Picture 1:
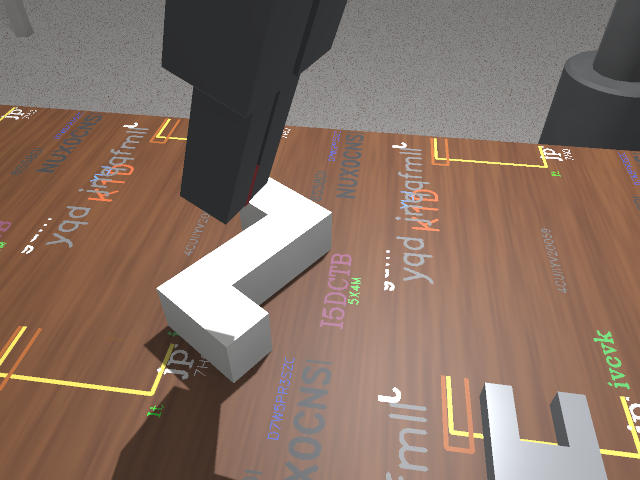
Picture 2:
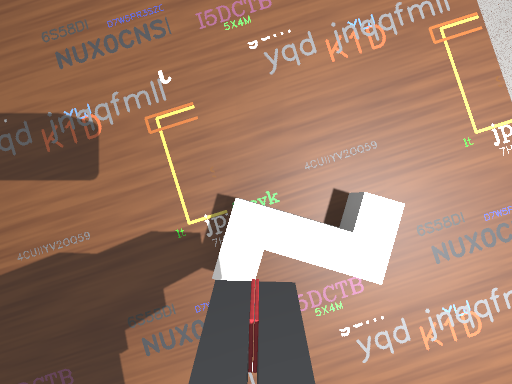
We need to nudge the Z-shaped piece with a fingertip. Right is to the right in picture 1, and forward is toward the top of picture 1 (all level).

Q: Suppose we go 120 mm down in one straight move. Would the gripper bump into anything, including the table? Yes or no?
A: Yes
